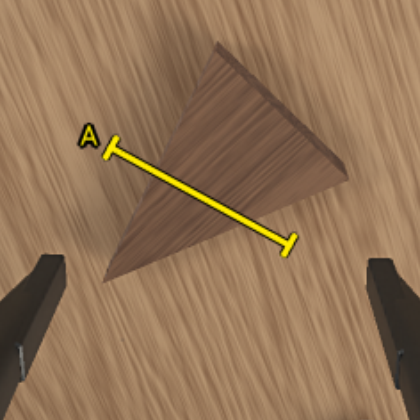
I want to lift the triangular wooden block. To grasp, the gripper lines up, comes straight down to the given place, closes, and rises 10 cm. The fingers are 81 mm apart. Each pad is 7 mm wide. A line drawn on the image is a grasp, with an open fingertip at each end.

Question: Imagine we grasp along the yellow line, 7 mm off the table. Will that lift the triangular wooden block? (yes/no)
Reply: yes
